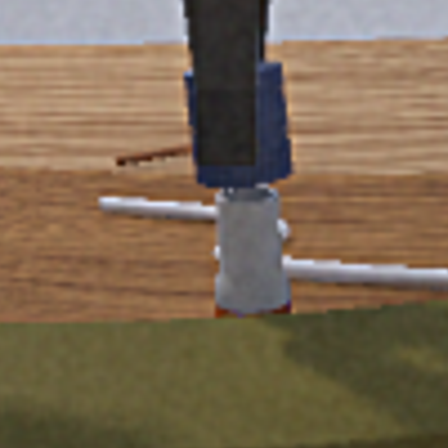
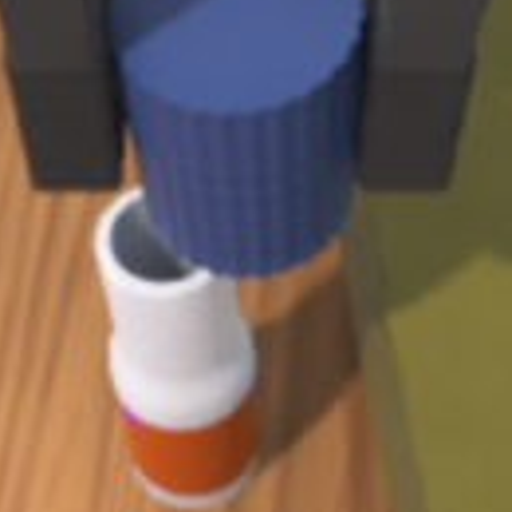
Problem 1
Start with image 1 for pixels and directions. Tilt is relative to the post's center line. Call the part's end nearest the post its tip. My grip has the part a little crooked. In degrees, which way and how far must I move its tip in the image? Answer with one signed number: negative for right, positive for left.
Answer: 3°
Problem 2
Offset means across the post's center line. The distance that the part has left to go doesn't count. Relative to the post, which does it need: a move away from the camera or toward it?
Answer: away
